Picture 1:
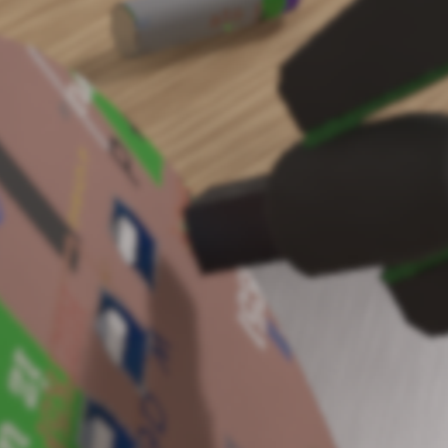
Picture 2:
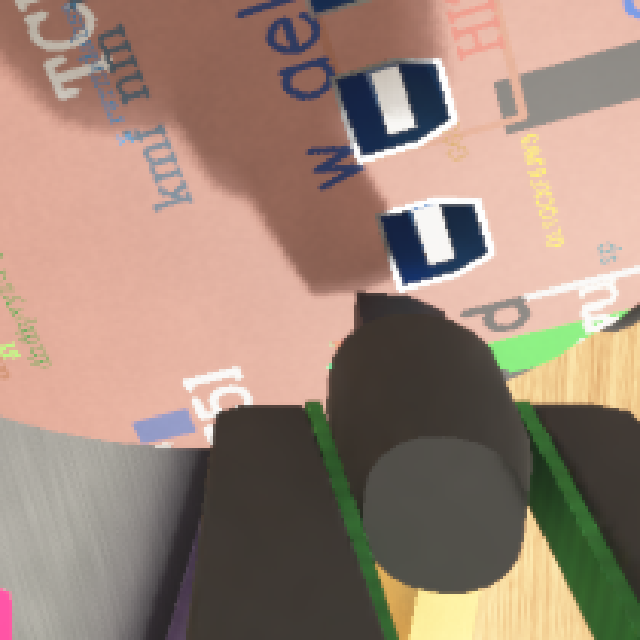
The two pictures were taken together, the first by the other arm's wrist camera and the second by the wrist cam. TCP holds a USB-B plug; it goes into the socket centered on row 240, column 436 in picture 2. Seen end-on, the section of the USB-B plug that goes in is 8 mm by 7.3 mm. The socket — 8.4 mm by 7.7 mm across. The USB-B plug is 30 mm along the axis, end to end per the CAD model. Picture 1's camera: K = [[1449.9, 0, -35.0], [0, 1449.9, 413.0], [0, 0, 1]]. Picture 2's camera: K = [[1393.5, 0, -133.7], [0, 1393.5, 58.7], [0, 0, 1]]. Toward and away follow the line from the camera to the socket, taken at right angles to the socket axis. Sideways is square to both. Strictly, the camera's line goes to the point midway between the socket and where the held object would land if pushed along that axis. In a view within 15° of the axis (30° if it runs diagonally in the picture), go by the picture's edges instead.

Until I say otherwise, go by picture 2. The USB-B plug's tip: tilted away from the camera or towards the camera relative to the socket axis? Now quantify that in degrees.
Away, 21°
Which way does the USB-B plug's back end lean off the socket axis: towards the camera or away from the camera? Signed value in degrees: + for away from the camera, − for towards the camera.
-21
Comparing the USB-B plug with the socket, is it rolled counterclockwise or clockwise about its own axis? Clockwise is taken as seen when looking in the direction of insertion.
Clockwise
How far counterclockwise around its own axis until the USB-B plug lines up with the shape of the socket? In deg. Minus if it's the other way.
20
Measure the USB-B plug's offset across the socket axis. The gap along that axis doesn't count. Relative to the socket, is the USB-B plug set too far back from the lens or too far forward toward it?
Too far back from the lens, 5.0 mm.
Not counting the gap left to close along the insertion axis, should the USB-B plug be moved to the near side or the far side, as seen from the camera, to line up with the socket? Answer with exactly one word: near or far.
near
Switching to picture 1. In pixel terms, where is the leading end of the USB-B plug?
(205, 229)
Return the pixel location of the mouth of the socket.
(133, 240)
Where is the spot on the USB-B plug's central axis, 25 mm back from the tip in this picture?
(428, 182)
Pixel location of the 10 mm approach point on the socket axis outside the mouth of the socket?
(219, 196)
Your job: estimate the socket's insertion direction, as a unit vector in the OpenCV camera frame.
[-0.78, 0.37, 0.51]
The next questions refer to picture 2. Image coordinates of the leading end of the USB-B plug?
(396, 336)
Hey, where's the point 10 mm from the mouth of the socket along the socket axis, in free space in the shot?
(469, 318)
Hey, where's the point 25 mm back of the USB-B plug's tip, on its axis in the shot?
(434, 481)
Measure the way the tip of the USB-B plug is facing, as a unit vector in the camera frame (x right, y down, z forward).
[0.25, -0.22, 0.94]
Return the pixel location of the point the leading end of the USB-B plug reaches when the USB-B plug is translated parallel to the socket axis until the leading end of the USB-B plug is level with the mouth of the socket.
(383, 300)
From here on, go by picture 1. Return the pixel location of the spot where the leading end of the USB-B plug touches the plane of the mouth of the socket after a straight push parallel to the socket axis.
(167, 248)
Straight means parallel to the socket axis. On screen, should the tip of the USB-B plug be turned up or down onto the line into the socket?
down
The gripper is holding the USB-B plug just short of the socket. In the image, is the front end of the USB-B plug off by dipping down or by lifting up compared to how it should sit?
up
